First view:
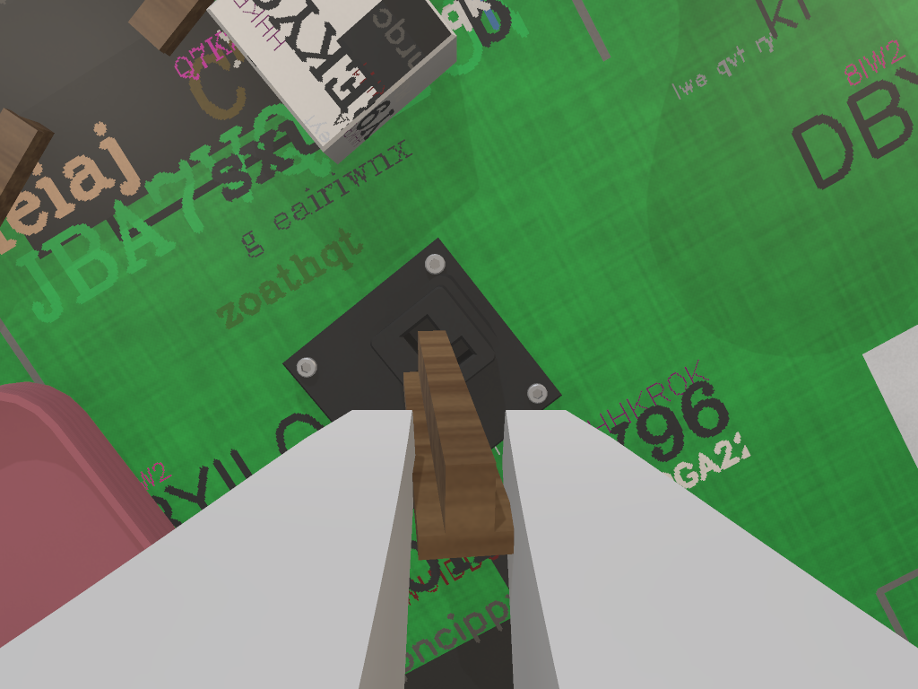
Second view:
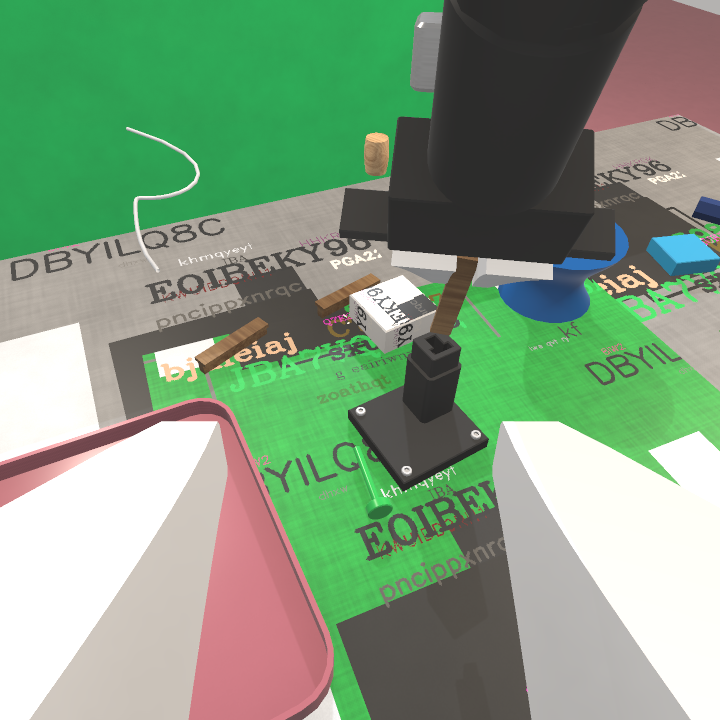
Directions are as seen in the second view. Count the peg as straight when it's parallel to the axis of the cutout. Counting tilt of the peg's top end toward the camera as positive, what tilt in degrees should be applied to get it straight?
-8°
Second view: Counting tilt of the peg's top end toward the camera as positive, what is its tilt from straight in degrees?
8°
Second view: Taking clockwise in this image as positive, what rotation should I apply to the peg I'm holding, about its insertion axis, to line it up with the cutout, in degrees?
-38°
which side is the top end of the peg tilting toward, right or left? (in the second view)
right
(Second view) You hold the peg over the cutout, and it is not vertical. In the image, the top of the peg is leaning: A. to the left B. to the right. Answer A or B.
B
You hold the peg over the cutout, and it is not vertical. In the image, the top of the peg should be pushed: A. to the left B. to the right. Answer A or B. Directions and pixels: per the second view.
A
